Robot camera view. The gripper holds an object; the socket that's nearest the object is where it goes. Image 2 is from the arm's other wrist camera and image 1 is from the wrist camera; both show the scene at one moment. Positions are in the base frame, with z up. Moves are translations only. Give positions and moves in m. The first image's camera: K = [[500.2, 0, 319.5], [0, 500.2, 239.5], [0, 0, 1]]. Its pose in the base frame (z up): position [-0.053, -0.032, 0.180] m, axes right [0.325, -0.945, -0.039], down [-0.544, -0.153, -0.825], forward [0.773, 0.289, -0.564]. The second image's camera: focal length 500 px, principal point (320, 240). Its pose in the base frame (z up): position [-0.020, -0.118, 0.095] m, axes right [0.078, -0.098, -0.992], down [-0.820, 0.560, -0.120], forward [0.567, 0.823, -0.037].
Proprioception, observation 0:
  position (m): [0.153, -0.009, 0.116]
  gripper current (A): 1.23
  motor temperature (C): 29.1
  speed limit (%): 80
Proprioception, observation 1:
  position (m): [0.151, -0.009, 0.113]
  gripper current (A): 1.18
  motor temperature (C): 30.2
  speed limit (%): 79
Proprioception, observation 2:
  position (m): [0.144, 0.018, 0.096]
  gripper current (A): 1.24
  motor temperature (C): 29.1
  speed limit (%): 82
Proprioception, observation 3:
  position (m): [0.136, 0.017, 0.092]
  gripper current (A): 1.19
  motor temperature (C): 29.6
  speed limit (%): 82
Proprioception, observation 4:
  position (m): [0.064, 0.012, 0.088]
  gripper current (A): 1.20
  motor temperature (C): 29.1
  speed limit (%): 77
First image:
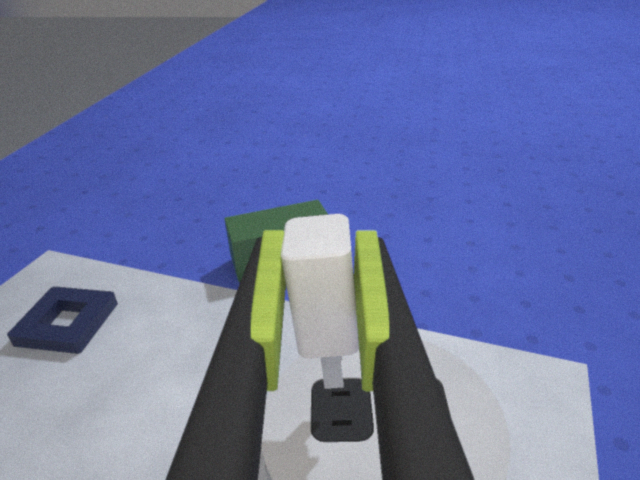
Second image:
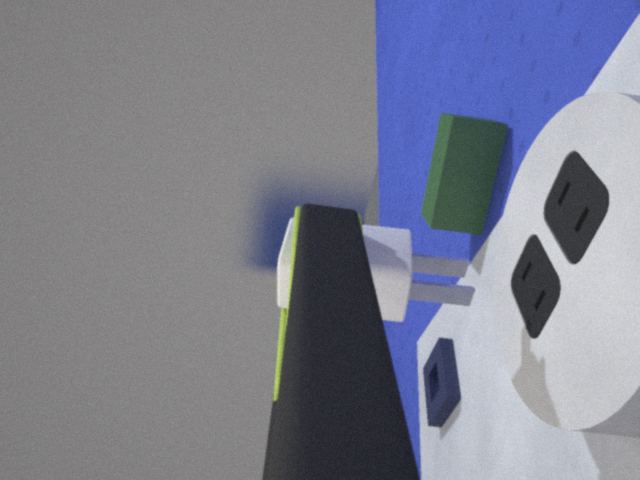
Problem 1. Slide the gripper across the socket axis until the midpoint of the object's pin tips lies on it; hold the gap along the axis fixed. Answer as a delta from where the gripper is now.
[0.000, -0.002, 0.000]
